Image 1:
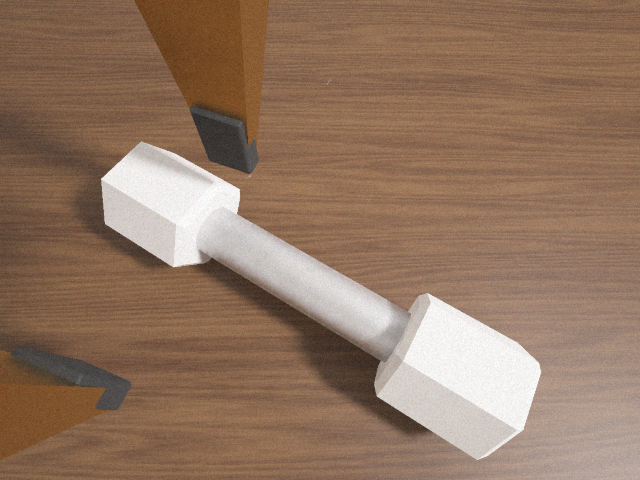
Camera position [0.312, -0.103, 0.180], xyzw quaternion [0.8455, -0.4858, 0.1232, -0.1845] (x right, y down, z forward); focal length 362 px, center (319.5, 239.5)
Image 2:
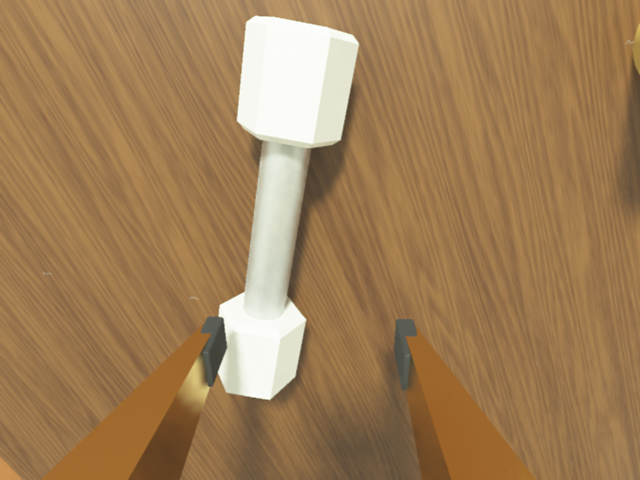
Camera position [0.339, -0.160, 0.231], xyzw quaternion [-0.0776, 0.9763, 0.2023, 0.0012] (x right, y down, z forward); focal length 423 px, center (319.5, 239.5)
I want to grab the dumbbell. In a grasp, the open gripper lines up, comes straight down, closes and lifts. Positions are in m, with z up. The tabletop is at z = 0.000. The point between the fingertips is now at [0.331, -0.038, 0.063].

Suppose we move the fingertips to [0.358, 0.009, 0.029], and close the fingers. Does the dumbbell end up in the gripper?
No.
